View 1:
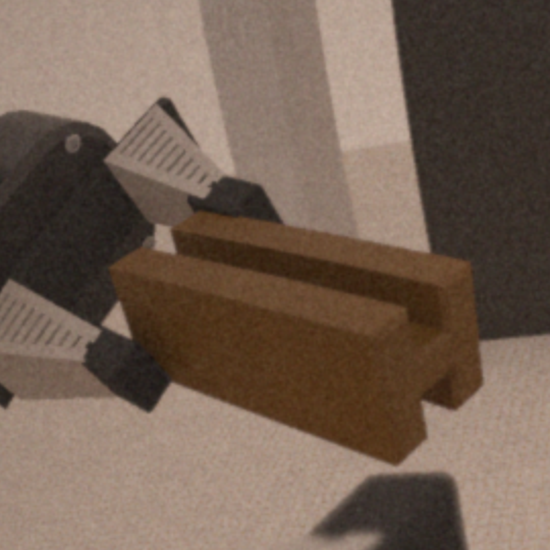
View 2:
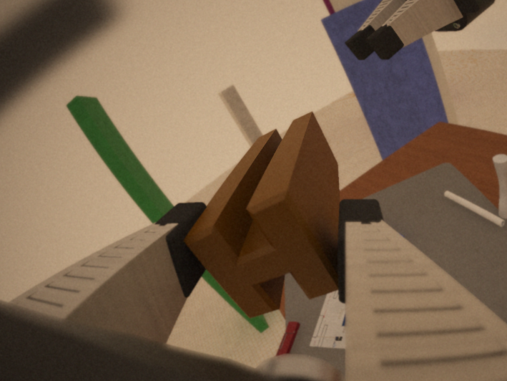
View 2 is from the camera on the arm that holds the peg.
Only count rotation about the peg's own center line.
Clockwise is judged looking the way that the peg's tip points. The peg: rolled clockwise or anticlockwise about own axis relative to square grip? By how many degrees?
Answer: 23 deg anticlockwise
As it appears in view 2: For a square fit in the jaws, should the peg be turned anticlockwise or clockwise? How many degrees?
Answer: 23 deg clockwise
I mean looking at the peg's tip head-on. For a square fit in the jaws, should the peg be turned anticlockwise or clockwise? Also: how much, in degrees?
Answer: 23 deg anticlockwise
